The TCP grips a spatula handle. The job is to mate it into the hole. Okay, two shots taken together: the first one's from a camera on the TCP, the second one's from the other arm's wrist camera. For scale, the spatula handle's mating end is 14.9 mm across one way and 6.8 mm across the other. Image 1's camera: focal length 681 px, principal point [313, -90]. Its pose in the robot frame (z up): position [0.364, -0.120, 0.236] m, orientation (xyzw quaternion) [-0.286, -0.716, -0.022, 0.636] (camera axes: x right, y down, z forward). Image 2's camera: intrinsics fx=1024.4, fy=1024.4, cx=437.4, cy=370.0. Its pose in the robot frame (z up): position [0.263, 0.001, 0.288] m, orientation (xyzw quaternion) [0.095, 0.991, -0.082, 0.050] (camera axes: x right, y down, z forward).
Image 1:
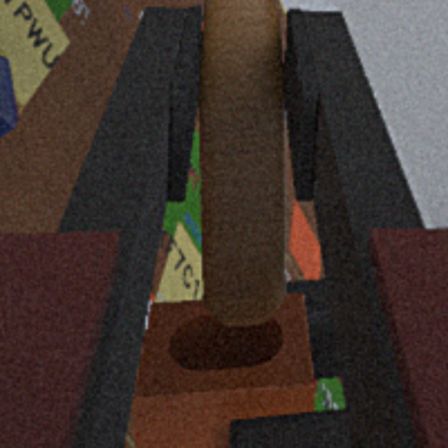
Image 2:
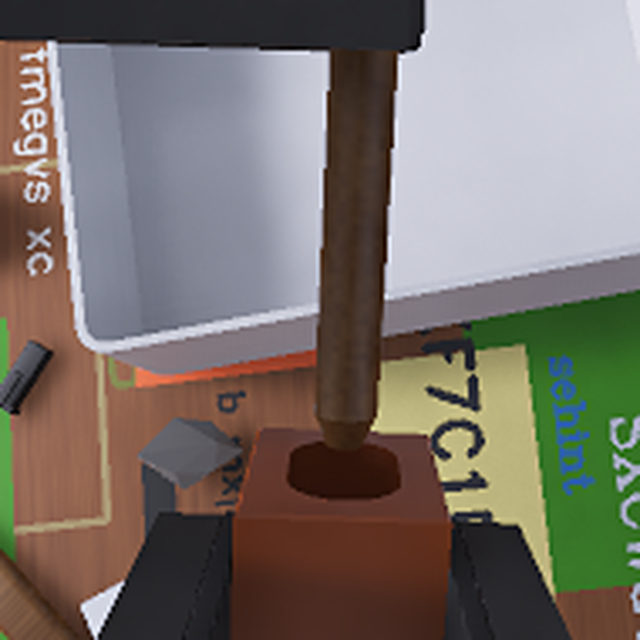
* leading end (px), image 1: [244, 316]
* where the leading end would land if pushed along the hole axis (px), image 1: [244, 339]

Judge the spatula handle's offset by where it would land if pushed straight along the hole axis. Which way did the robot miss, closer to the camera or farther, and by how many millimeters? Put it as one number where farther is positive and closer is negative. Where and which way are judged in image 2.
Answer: -3 mm

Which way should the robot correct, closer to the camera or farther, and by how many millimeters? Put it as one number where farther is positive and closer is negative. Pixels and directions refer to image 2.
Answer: +3 mm
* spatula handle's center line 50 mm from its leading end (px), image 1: [241, 57]
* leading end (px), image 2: [344, 437]
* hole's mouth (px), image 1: [226, 340]

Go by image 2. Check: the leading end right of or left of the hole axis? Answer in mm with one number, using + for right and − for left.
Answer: 0

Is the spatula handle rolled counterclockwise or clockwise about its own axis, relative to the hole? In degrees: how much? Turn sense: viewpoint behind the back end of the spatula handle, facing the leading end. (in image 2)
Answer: 0 degrees
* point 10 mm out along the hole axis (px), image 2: [348, 384]
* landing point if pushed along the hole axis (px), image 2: [342, 477]
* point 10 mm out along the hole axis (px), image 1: [226, 291]
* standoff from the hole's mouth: 5 mm

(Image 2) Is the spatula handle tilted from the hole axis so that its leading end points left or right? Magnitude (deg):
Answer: 0 degrees
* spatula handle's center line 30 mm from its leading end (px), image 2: [357, 163]
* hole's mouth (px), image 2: [344, 468]
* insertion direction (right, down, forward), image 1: [-0.01, 0.99, 0.17]
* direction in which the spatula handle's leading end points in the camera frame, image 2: [-0.07, 0.97, 0.23]

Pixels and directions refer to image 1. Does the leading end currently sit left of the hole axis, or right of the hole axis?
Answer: right

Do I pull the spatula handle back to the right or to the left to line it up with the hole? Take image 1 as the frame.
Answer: left
